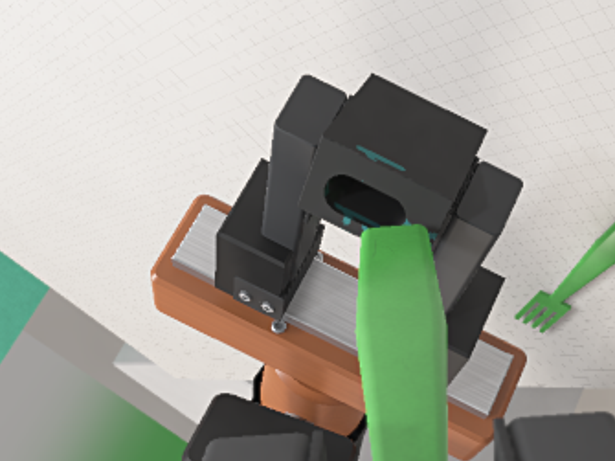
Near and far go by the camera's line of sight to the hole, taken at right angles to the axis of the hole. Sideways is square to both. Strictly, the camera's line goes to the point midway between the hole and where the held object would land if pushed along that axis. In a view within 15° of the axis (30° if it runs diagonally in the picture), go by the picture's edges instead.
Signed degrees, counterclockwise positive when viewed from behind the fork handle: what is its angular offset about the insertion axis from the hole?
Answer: +27
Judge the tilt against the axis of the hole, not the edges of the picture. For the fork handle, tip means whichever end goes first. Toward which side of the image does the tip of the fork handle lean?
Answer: Left
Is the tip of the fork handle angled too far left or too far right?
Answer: Too far left
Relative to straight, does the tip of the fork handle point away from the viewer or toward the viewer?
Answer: away
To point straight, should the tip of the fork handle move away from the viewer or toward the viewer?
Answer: toward
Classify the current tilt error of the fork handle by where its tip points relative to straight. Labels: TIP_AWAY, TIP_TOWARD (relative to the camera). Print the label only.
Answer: TIP_AWAY
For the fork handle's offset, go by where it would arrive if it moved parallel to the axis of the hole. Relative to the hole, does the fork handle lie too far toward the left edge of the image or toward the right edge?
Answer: It lies too far toward the right edge.
